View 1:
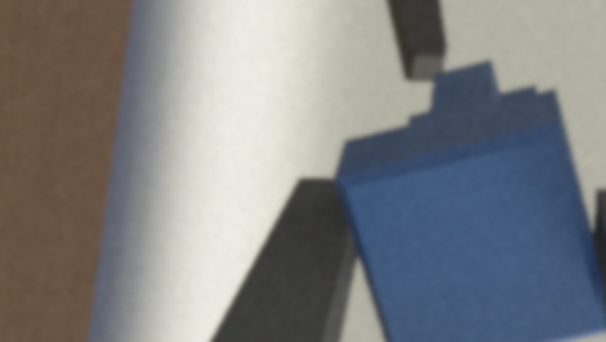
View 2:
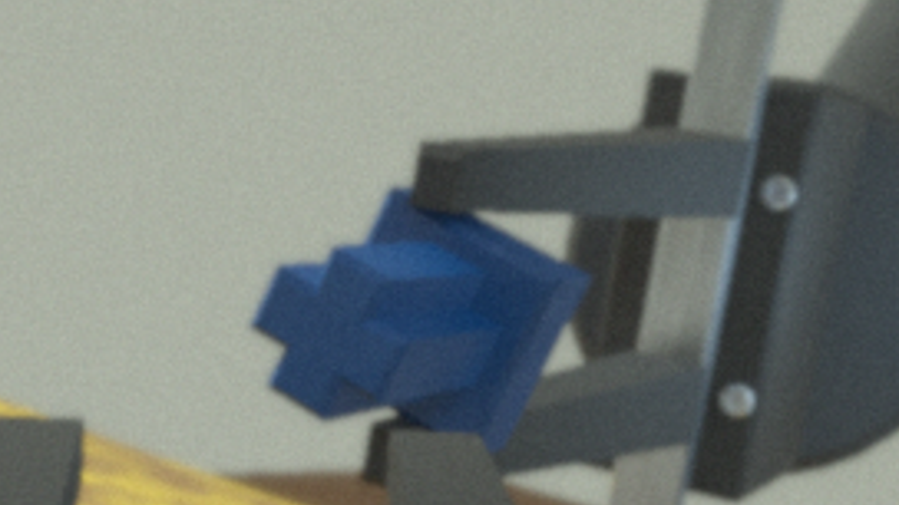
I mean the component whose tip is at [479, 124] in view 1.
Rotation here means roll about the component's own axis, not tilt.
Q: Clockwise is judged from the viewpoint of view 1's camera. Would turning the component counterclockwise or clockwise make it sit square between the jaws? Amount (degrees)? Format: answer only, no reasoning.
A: 17° clockwise

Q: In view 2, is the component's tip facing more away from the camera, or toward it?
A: Toward
